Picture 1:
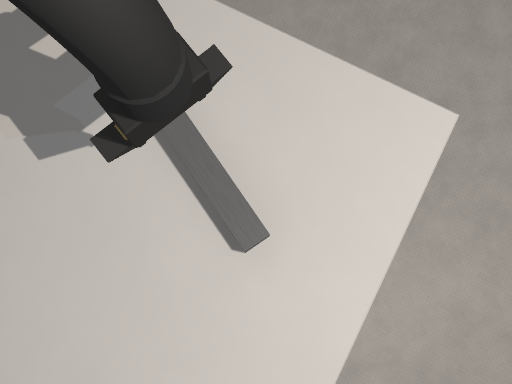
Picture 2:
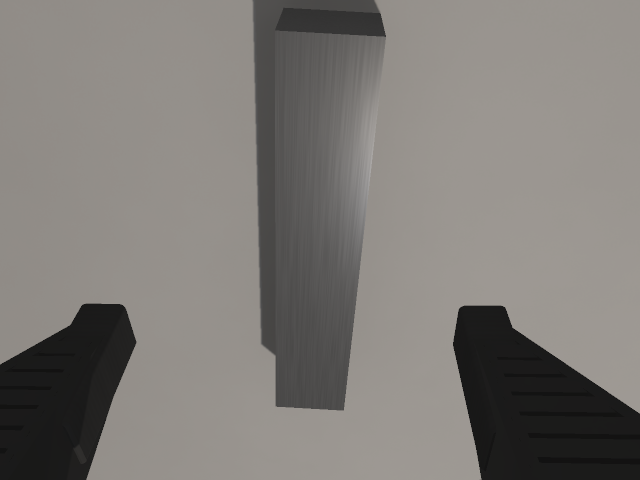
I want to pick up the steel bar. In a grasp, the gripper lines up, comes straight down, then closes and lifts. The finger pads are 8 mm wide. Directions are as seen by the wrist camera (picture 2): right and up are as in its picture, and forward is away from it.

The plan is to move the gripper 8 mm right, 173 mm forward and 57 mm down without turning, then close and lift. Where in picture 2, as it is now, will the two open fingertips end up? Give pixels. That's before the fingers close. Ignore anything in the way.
(264, 382) and (386, 383)

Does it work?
No.

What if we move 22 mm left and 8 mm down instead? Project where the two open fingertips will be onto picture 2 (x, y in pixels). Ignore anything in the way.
(17, 362) and (337, 365)
